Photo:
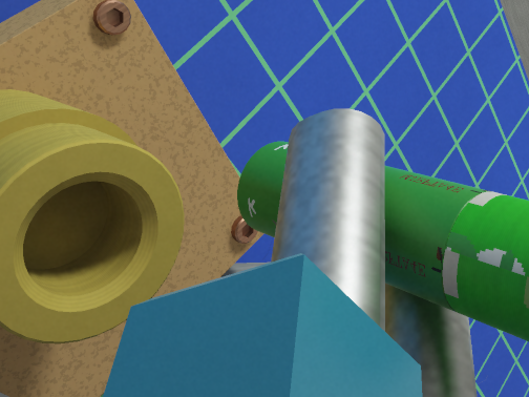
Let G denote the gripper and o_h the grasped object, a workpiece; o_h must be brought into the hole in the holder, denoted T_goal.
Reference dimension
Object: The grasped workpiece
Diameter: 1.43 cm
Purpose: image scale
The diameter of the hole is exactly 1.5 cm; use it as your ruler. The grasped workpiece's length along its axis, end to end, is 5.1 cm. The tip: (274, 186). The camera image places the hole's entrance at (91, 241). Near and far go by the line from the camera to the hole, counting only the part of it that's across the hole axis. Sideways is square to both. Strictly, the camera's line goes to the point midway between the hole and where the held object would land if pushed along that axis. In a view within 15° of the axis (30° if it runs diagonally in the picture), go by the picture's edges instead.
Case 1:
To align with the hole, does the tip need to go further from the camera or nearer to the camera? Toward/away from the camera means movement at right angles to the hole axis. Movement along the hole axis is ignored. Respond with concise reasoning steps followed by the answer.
Tip at (274, 186), hole at (91, 241)
Gap along the axis ≈ 2.2 mm
Pushed straight in, it lands at (266, 183)
Its miss has a component of 124.1 px further from the camera
Scale that way ≈ 5.9 px/mm
Offset = 124.1 / 5.9 = 21.0 mm
=> nearer
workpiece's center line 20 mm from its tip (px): (367, 216)
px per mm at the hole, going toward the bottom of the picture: 8.4
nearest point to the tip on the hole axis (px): (98, 246)
